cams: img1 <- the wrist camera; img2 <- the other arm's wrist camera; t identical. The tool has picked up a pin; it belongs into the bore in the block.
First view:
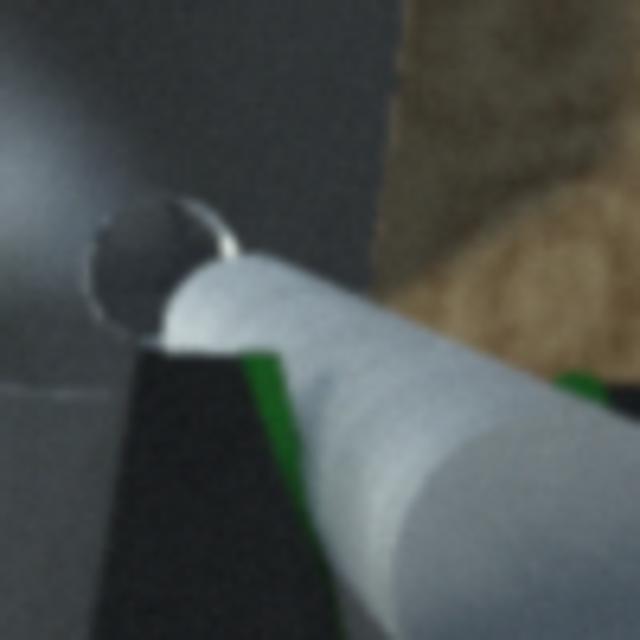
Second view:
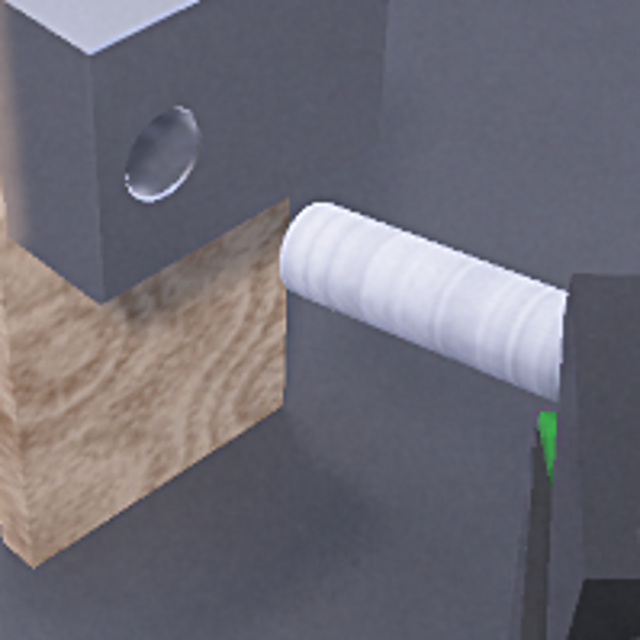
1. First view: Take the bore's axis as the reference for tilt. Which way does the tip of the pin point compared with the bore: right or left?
Right
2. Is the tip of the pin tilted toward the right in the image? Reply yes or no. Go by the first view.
yes
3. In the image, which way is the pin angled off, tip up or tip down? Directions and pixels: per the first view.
Tip down
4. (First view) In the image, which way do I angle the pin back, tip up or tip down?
Tip up
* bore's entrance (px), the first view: (159, 271)
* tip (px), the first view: (246, 336)
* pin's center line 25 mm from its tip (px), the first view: (302, 379)
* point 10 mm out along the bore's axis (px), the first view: (188, 290)
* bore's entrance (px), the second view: (164, 155)
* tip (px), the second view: (311, 248)
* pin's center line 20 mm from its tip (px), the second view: (429, 294)
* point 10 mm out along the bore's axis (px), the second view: (211, 186)
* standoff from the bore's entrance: 30.0 mm
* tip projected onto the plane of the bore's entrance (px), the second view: (163, 150)
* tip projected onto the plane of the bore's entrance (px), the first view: (151, 271)
